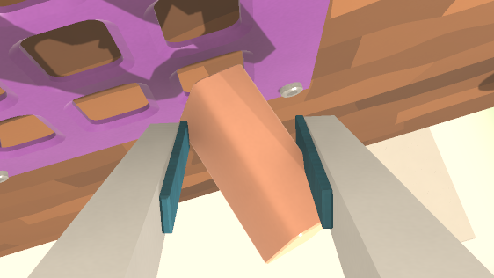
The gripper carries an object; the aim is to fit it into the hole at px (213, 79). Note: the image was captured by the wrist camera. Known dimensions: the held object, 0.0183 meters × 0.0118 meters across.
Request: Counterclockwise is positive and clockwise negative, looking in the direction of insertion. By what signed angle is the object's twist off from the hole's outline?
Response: -21°
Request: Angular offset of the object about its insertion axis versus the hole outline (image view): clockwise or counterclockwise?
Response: clockwise
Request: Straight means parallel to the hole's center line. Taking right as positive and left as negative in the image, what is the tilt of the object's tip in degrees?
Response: -15°
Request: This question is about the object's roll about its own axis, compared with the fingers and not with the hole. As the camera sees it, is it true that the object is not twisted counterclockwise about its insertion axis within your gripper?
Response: Yes
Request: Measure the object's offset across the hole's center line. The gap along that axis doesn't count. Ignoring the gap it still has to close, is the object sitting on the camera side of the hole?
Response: Yes
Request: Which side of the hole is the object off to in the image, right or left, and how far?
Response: Left, 2.1 mm
